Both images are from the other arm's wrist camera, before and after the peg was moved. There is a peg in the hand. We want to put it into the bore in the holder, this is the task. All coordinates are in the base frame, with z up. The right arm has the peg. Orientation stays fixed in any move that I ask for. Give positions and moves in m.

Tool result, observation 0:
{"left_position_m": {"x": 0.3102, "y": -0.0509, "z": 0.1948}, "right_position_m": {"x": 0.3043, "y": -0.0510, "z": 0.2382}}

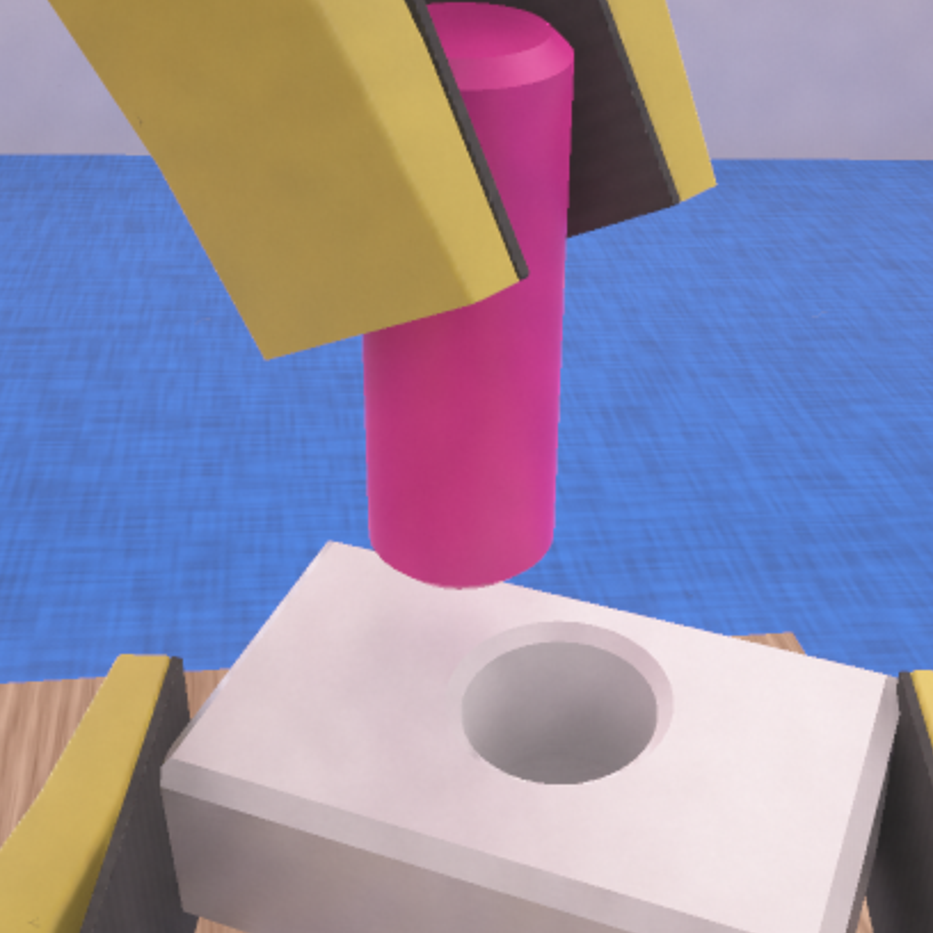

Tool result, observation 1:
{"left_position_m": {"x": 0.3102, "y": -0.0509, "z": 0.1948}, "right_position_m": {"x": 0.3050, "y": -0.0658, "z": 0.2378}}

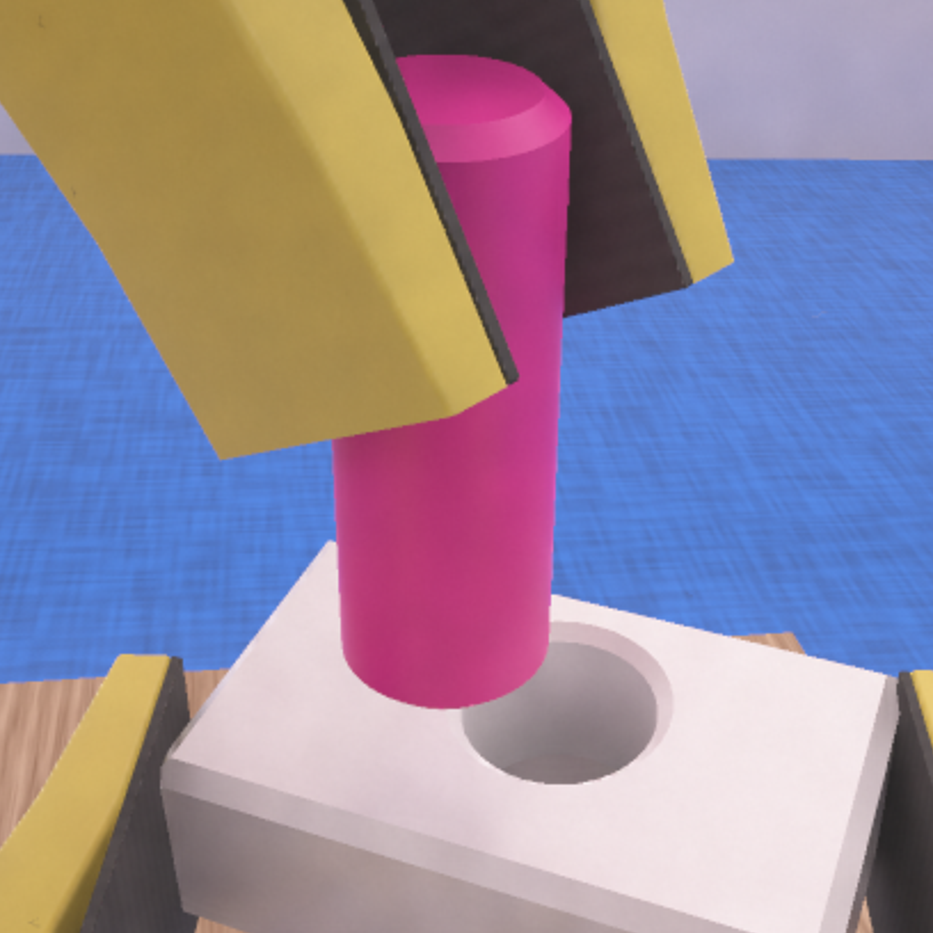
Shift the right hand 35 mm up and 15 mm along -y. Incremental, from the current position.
{"x": 0.0000, "y": -0.0150, "z": 0.0350}
